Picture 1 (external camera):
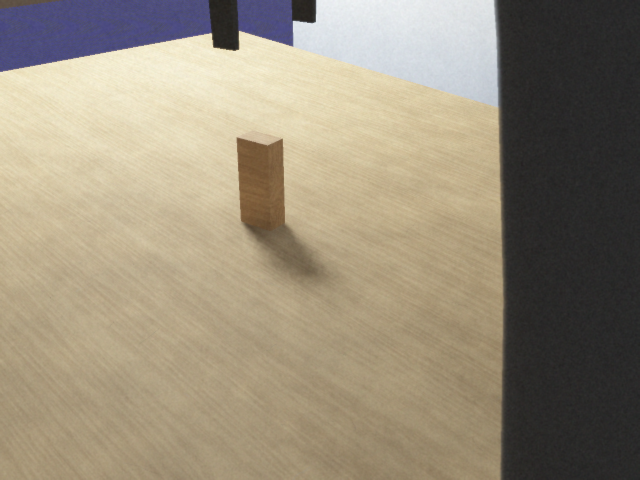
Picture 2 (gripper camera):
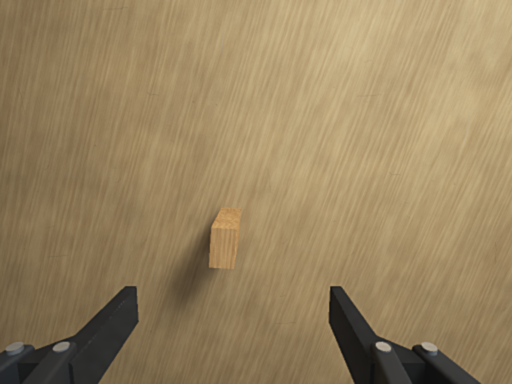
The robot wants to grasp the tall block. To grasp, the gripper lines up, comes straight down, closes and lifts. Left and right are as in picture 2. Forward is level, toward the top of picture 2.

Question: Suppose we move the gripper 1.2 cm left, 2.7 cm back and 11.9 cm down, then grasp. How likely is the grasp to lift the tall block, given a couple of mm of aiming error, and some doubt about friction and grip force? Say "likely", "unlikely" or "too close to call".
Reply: unlikely
